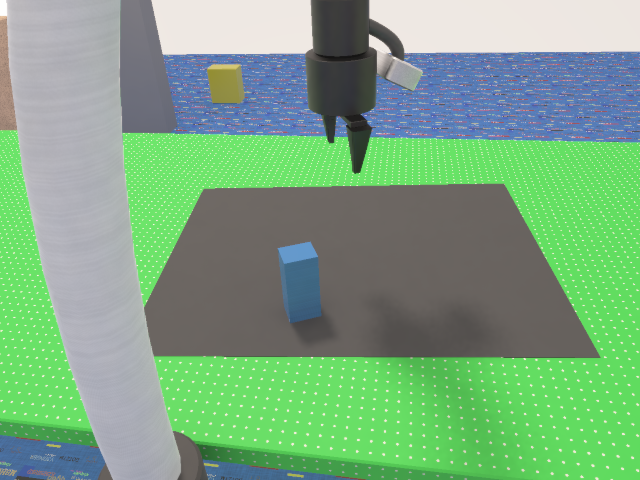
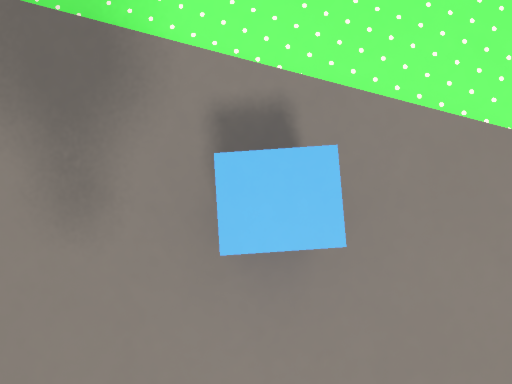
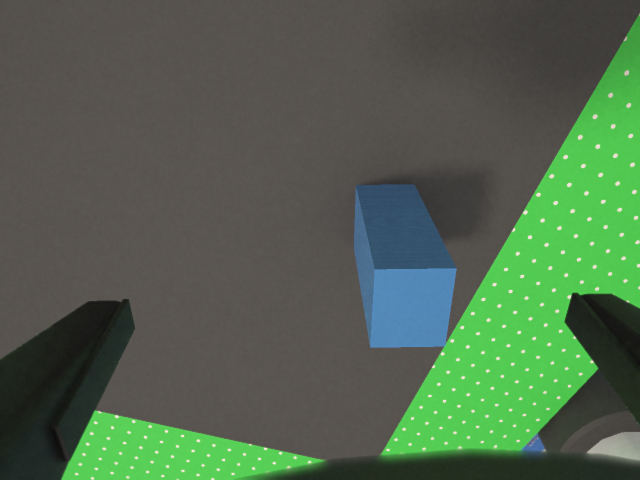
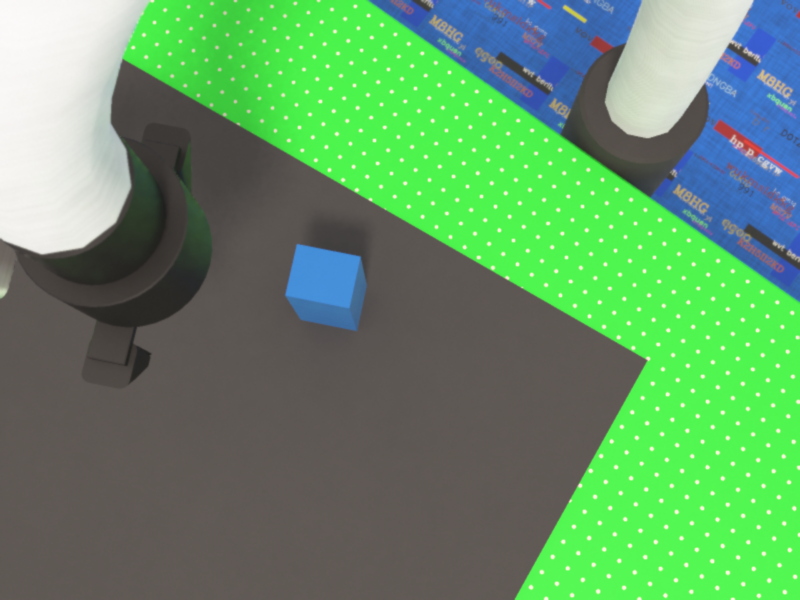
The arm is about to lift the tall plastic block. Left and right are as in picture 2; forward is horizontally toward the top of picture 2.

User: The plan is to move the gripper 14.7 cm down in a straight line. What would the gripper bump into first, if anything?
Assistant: Nothing
